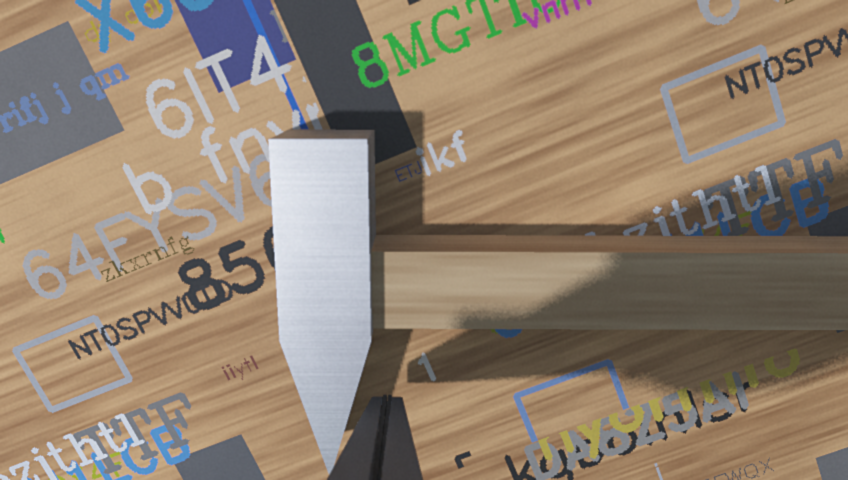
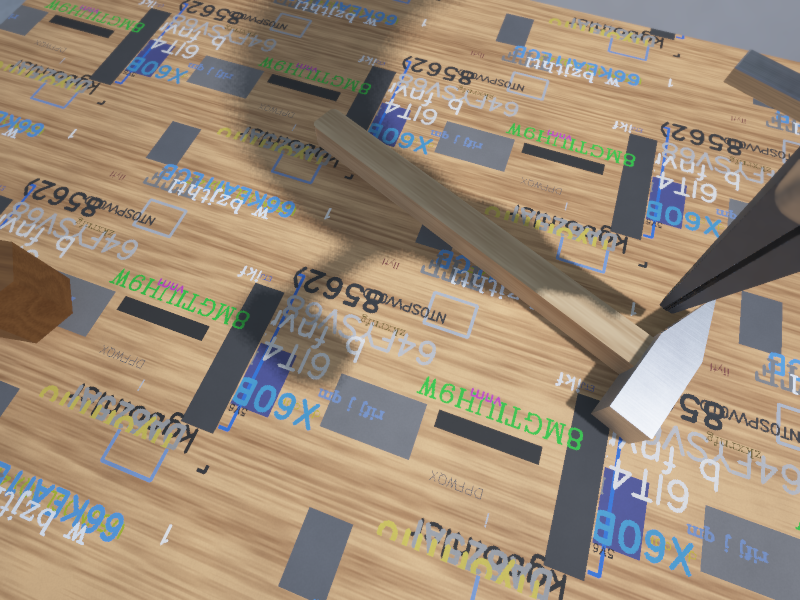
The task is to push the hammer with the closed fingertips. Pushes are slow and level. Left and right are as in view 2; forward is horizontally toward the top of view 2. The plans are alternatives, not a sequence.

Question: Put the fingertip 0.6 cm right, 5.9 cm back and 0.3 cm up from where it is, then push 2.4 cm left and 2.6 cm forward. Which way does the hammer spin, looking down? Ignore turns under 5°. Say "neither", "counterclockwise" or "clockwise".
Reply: neither

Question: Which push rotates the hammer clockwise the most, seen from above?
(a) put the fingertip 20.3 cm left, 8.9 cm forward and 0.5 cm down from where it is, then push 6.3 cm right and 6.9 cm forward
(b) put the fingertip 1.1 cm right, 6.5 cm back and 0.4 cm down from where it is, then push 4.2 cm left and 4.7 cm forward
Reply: (a)

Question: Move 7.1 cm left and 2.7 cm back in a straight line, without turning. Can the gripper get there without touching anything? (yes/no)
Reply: no
